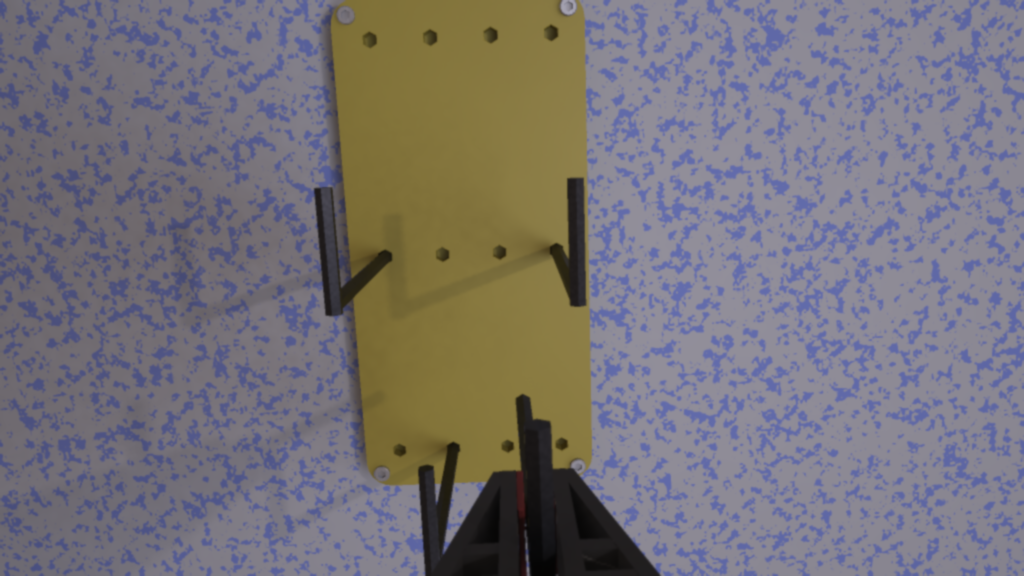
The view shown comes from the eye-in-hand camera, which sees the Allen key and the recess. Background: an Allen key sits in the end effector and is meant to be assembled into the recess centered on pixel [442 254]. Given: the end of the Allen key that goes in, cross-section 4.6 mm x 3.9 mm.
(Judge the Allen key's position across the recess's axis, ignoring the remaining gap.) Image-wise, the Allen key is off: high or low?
Low
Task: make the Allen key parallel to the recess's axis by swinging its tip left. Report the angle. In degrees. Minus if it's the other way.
-1
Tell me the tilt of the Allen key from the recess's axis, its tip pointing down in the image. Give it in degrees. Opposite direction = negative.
-1
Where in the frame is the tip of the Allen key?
[522, 401]
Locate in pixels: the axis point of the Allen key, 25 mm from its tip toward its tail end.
[527, 440]
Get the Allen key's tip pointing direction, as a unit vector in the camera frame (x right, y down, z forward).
[-0.03, -0.22, 0.98]
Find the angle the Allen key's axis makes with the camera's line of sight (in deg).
22
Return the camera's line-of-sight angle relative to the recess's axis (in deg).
10
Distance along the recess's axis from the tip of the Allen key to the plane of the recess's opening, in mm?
Hard to tell when looking along the axis: roughly 63 to 90 mm. A side view would help.
